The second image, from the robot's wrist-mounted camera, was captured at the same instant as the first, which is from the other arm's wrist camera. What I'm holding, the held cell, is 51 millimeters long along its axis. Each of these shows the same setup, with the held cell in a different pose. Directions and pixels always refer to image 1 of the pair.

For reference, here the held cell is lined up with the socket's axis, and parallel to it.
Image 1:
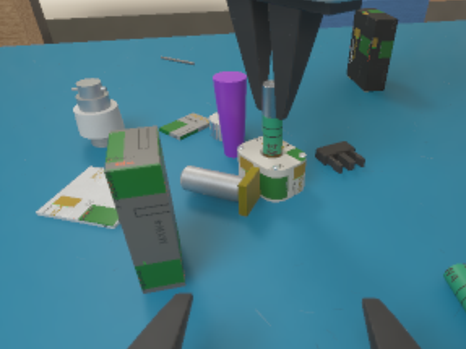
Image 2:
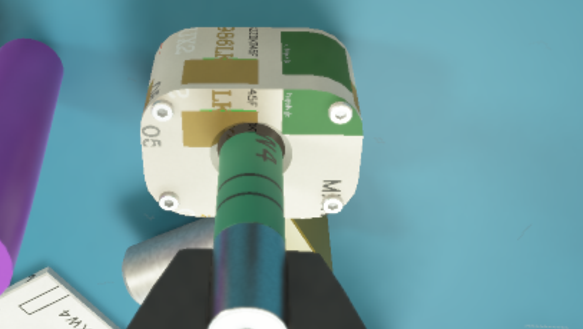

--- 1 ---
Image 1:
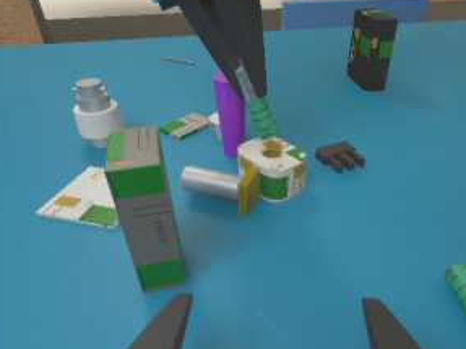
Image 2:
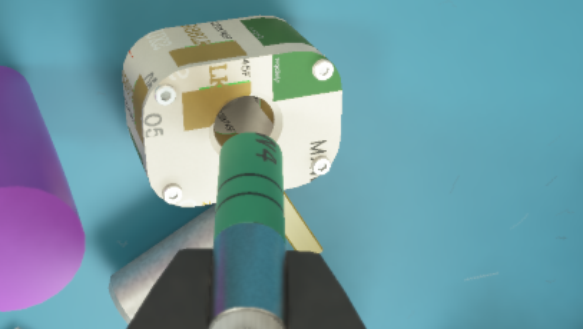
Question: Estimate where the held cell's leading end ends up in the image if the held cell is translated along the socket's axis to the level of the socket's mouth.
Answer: (268, 150)

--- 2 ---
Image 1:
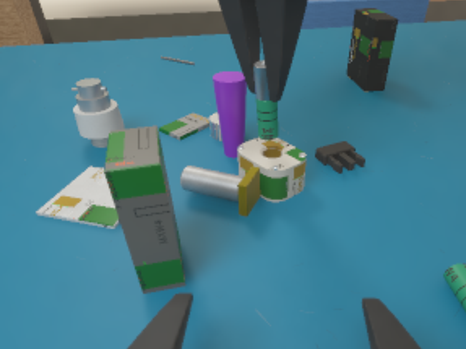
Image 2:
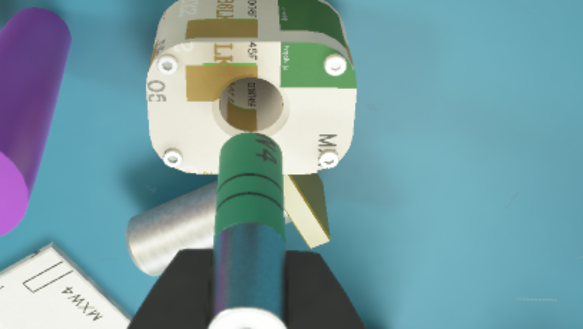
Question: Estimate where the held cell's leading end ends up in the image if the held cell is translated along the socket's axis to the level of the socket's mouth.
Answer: (268, 153)

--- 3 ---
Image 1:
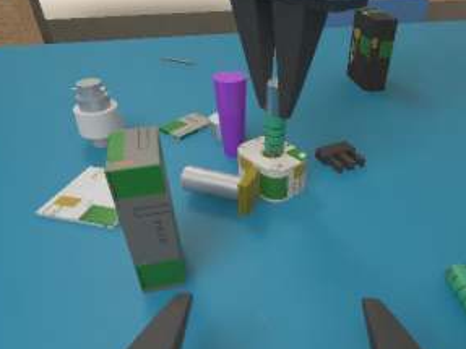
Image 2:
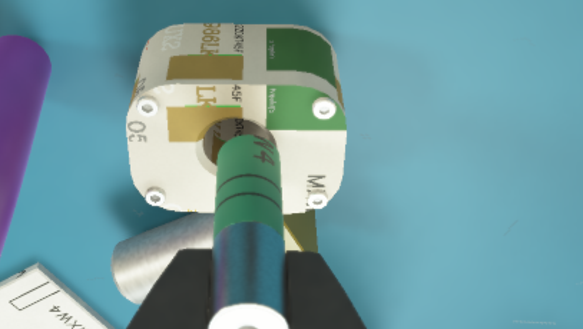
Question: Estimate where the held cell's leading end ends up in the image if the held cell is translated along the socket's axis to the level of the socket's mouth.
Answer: (274, 153)
